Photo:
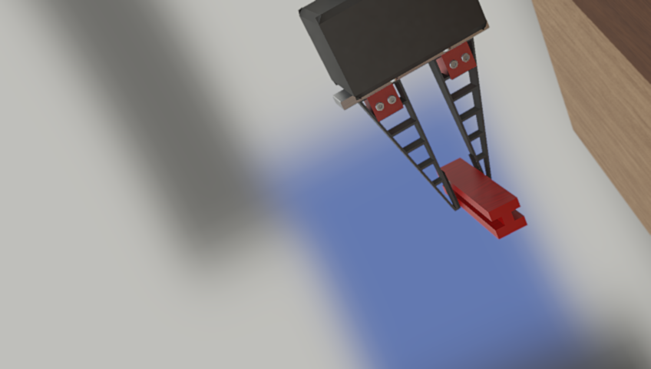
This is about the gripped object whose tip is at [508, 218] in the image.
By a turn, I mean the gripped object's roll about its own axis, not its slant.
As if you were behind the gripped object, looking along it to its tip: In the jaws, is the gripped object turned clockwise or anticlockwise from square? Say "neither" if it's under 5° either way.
neither
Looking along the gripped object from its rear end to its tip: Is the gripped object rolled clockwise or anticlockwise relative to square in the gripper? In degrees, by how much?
anticlockwise, 3°
